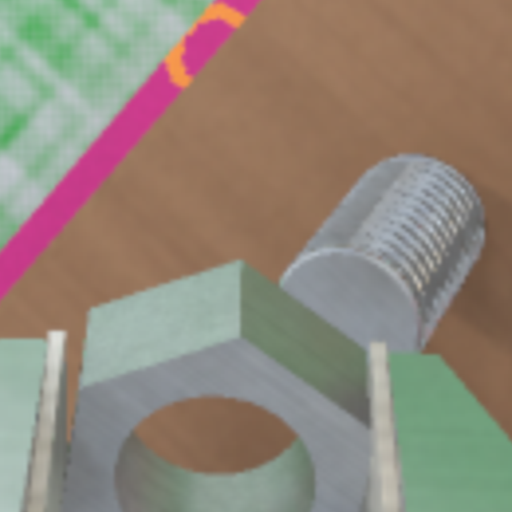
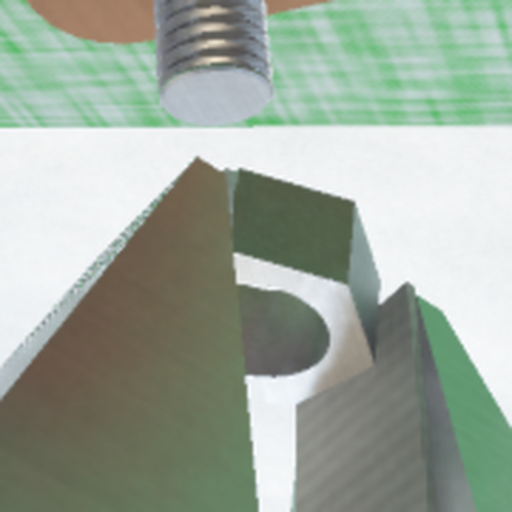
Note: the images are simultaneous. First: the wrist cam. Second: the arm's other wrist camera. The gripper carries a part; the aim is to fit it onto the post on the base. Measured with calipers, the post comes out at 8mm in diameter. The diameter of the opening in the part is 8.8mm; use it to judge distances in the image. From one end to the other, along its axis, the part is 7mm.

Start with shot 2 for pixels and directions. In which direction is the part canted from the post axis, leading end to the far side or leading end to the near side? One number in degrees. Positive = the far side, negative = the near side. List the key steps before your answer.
If it were straight, the part would be seen about 66° from end-on
It's seen about 50° from end-on
Its tail end leans 66 - 50 = 16° to the near side, so its leading end points to the far side
So: 16
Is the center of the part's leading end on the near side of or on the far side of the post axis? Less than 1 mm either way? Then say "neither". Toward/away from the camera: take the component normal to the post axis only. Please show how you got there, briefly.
Shot 2: leading end at (270, 245), post at (216, 99)
Shot 1: leading end at (216, 394), post at (345, 321)
Let g be the gap along the axis, d the offset away from shot 2's camera, and s the offset to the right in shot 2
s ≈ 2.8 mm
In shot 2 it looks 9.5 mm out along the axis: 0.87 g + 0.49 d - 0.01 s = 9.5
In shot 1 it looks -2.9 mm across the axis (right is positive): -0.92 d - 0.38 s = -2.9
Solving: g = 9.8 mm, d = 2.0 mm
So: far side
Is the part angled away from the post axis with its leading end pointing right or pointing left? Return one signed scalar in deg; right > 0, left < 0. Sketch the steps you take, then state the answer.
Leading end at (270, 245)
10 mm back along its center line: (251, 376)
If it were straight, that would be at (284, 401)
The difference has a component of 31.4 px left
At about 16.84 px/mm, that's 31.4 / 16.84 = 1.9 mm
Its tail end leans asin(1.9 / 10) = 11° that way, so its leading end points right
So: 11
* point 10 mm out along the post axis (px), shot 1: (285, 407)
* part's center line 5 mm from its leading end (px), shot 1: (215, 458)
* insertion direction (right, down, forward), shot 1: [0.39, -0.21, 0.90]
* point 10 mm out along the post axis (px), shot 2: (226, 237)
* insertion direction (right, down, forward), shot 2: [-0.05, -0.79, 0.61]
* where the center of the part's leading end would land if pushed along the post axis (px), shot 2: (258, 110)
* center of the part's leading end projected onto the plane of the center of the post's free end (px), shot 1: (281, 312)
